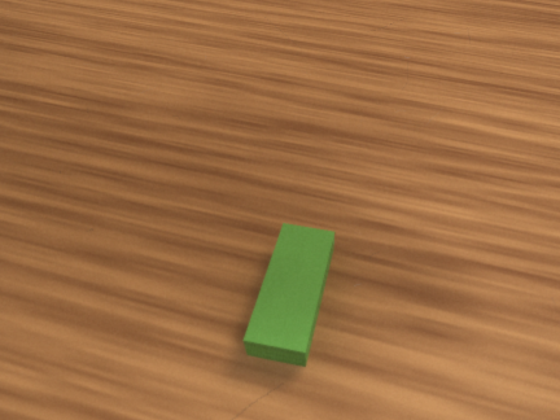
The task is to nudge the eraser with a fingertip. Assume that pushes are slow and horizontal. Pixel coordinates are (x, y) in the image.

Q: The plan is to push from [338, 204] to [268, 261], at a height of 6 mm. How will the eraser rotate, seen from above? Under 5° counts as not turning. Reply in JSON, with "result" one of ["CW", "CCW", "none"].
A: {"result": "CCW"}
